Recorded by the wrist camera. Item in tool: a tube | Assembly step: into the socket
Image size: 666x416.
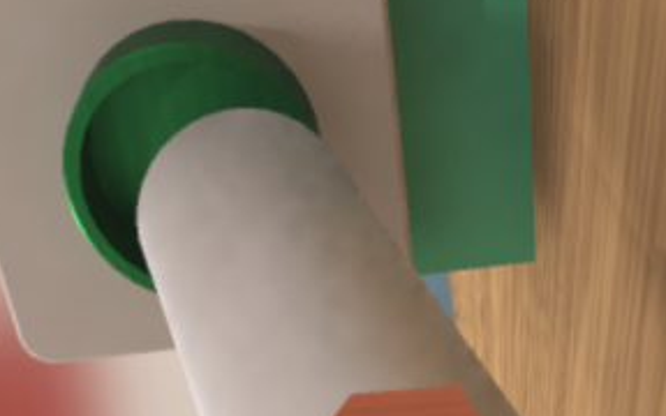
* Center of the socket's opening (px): (194, 181)
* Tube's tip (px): (246, 219)
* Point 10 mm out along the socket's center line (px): (189, 209)
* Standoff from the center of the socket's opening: 14.8 mm
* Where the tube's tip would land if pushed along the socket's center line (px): (249, 177)
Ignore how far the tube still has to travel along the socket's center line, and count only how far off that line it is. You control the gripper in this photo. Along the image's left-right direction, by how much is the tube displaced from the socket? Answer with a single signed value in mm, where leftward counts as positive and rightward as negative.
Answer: -6.9 mm
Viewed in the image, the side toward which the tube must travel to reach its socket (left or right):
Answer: Left
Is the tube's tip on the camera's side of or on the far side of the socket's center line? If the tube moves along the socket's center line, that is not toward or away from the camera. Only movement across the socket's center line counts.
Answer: Camera's side
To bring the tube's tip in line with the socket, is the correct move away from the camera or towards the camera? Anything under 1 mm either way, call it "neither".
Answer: Away
